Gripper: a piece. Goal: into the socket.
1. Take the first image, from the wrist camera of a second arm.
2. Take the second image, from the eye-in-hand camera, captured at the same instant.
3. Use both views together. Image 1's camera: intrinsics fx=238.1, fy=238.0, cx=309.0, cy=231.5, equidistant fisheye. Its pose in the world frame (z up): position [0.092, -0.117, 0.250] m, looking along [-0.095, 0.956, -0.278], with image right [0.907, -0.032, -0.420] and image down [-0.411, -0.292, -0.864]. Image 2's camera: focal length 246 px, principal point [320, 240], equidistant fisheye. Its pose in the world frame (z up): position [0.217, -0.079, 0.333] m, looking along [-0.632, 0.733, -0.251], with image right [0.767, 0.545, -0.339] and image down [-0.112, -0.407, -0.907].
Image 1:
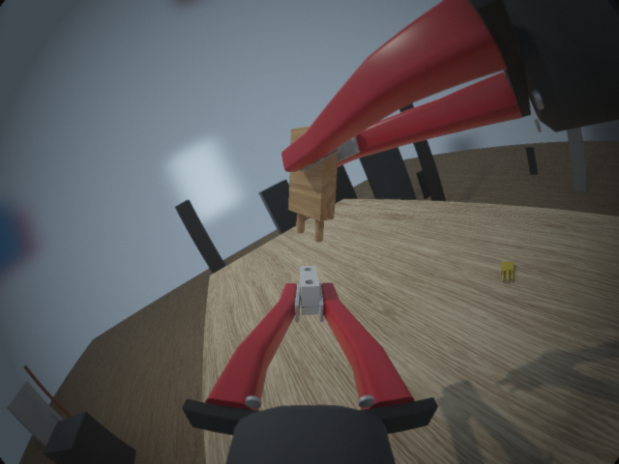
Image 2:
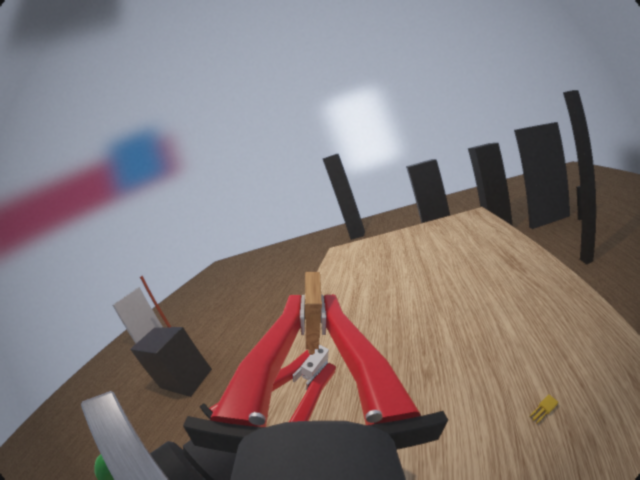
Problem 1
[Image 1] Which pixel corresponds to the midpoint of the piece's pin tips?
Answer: [309, 236]

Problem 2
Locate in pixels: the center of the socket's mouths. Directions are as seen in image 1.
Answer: [308, 275]

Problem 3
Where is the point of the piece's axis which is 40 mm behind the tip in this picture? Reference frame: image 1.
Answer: [311, 172]

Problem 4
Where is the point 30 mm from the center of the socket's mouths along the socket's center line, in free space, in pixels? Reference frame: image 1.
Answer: [308, 234]

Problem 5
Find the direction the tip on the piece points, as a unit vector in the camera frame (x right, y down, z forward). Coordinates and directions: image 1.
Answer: [-0.04, 0.95, 0.30]

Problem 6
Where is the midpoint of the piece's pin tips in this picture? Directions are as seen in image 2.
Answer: [311, 343]

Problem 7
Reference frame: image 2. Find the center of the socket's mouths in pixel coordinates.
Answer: [315, 357]

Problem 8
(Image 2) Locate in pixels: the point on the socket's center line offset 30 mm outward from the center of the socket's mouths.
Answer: [315, 339]

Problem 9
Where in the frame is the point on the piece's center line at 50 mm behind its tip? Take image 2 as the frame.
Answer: [312, 304]

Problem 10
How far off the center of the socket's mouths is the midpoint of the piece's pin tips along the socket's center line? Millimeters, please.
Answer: 30.4 mm

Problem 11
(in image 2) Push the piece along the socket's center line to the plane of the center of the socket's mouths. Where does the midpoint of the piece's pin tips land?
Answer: [311, 361]

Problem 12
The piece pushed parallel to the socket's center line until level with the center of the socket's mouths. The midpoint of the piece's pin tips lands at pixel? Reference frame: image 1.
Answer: [309, 279]

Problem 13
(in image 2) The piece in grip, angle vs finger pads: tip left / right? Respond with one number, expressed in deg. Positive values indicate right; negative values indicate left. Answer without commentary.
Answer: -2

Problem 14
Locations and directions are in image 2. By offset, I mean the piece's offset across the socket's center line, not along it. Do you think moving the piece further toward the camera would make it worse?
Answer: Yes

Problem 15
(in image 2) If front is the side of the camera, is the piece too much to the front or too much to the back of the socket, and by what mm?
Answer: Too much to the front, 4.8 mm.

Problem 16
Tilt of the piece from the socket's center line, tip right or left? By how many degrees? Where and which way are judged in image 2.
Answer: Left, 1°

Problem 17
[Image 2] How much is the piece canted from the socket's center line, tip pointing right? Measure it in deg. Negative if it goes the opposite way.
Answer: -1

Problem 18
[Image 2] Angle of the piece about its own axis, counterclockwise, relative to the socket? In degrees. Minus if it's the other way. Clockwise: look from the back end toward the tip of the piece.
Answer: 33

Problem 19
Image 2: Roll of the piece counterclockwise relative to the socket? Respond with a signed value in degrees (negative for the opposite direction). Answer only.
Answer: 33

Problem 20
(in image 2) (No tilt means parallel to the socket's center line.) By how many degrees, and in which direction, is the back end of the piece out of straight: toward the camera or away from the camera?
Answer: 2°, toward the camera

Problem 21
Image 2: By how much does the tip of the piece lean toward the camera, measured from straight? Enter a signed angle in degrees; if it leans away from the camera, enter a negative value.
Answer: -2°

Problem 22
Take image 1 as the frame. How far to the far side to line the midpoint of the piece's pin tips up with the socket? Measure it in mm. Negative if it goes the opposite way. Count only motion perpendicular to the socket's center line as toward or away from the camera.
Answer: 5.9

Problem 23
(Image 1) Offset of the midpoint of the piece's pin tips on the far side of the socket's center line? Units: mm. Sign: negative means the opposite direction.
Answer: -5.9
